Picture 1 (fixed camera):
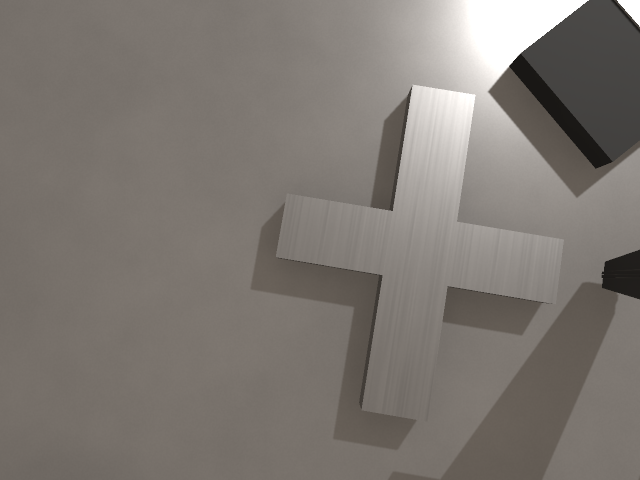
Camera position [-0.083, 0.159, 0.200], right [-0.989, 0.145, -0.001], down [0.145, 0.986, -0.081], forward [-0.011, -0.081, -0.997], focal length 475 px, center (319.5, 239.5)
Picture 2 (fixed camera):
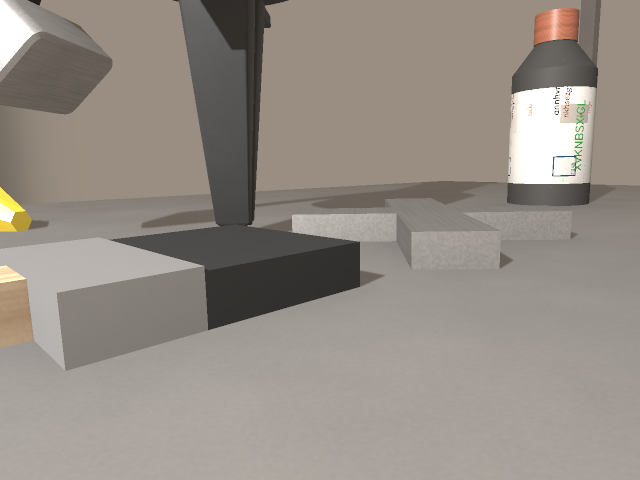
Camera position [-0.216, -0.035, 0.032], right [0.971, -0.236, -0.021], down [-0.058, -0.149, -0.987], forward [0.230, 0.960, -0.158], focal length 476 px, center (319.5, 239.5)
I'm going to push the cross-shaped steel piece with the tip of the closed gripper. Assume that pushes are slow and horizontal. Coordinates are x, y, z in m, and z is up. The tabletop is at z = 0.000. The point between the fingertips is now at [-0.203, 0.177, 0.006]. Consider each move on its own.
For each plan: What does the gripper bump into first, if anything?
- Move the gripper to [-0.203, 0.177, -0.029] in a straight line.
The table
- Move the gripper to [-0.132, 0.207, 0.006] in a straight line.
The cross-shaped steel piece
